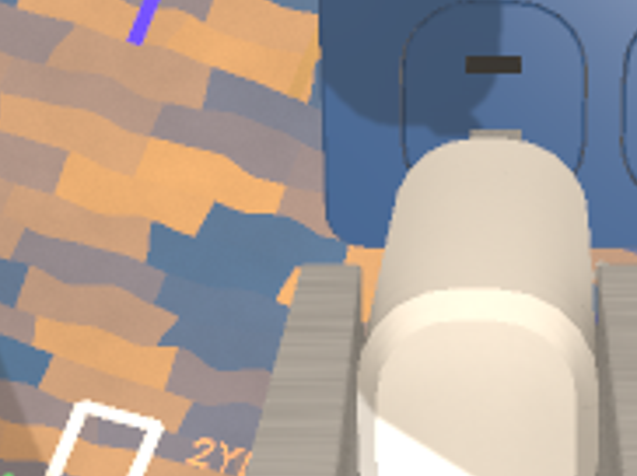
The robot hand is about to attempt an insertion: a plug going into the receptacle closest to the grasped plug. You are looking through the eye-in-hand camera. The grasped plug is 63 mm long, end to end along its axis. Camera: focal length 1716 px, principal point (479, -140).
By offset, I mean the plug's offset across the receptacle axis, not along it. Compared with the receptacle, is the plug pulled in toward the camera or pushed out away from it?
Pushed out
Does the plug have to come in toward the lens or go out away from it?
in
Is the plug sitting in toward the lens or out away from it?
out
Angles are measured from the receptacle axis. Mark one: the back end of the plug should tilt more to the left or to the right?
right
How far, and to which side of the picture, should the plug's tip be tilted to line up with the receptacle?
2° to the left
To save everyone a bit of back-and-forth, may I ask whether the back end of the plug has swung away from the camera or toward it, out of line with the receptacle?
Toward
